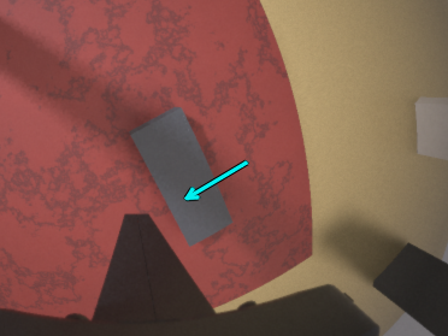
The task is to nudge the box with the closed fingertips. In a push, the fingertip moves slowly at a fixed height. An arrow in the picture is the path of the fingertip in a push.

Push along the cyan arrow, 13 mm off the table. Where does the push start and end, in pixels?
From (246, 162) to (186, 198)

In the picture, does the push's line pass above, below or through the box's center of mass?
Below it

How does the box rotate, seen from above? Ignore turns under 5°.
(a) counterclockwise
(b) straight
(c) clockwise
c
